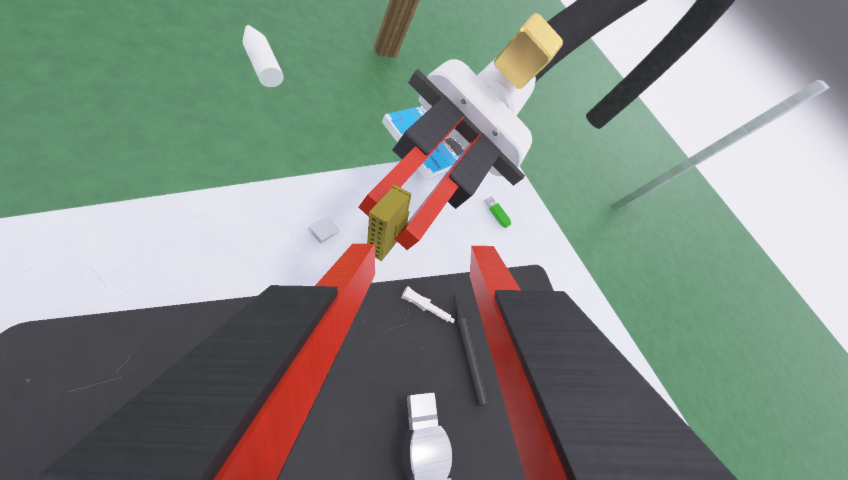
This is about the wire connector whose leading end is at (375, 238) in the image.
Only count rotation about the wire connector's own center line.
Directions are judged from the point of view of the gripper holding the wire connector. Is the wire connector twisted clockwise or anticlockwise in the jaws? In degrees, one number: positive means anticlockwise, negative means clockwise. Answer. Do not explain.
-22
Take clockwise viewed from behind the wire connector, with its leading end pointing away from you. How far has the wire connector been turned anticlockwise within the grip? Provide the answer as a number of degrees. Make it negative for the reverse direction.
-22
